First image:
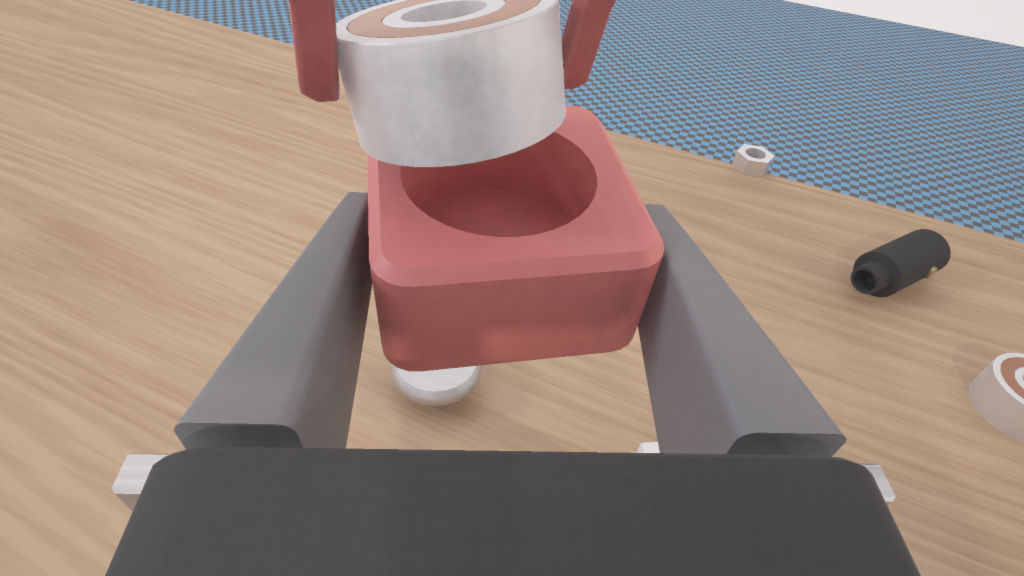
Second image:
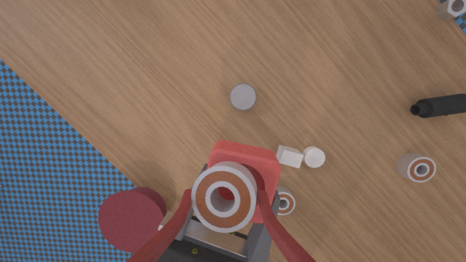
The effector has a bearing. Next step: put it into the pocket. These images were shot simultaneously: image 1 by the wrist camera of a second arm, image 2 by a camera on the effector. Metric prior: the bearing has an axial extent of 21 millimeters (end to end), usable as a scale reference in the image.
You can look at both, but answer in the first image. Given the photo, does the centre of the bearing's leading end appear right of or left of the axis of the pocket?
left

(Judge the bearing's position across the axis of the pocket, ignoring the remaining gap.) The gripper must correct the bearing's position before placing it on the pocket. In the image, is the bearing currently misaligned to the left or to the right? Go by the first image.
To the left

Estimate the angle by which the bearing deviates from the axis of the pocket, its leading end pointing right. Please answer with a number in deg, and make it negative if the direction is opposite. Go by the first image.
11

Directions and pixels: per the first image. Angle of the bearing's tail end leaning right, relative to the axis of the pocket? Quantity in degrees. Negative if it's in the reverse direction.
-11

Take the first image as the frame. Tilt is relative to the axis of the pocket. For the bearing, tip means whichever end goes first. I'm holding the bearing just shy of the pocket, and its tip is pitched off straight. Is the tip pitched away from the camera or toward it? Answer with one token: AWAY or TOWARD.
TOWARD

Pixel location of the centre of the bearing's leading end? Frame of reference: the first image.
[462, 121]

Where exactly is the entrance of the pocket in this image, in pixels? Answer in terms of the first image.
[499, 171]

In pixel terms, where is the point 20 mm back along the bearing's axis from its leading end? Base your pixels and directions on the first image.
[445, 18]

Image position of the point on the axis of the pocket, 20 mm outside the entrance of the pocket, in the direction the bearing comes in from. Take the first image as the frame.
[505, 86]

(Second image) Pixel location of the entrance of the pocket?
[238, 188]

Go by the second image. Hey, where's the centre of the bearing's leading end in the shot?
[228, 189]

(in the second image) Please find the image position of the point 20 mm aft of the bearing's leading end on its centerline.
[222, 198]

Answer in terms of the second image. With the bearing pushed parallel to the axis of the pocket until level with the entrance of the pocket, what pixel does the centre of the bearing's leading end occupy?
[229, 182]

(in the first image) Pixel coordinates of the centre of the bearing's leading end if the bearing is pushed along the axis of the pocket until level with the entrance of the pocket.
[462, 164]

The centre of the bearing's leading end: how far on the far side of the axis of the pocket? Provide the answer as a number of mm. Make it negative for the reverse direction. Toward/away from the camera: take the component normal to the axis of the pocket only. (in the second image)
-3.9

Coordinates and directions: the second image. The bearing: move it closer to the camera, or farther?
Farther
